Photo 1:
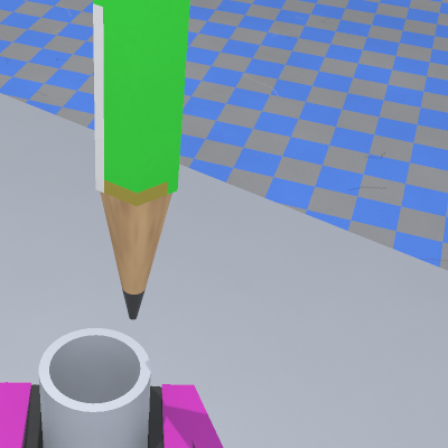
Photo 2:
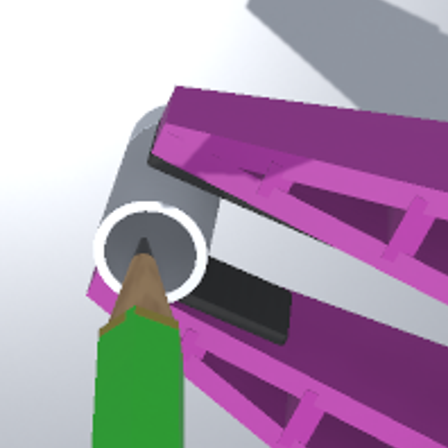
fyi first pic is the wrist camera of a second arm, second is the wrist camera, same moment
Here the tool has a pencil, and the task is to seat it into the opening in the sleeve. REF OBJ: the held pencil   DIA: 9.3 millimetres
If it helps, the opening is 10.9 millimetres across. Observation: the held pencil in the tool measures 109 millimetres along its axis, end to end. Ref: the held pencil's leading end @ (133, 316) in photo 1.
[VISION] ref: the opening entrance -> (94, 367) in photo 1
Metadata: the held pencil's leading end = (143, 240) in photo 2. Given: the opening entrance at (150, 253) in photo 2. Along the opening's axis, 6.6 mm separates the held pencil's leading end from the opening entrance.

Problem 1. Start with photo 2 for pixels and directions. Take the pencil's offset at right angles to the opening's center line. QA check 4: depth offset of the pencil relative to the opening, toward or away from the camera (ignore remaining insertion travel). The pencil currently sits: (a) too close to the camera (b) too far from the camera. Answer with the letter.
a
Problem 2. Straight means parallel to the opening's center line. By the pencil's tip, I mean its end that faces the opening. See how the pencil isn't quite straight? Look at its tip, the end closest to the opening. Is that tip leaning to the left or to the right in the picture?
Left
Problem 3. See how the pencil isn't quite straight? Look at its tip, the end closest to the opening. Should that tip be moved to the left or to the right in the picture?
Right
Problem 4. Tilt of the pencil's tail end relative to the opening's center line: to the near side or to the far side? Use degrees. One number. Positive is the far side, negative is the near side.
1
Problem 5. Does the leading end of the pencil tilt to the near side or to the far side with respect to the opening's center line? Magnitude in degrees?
Near side, 1°
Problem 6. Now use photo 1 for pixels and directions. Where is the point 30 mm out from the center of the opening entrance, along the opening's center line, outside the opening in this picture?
(92, 157)
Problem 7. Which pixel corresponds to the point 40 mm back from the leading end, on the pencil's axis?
(140, 22)
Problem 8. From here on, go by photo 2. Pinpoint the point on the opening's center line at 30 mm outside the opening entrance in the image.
(114, 381)
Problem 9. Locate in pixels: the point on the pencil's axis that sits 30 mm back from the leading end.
(140, 386)
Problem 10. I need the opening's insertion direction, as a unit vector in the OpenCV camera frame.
[0.12, -0.52, 0.84]
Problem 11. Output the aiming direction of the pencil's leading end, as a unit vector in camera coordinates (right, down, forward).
[0.01, -0.56, 0.83]
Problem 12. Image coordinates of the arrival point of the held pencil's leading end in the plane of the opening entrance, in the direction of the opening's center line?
(151, 216)
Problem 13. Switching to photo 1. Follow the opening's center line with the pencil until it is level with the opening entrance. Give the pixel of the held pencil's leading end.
(132, 357)
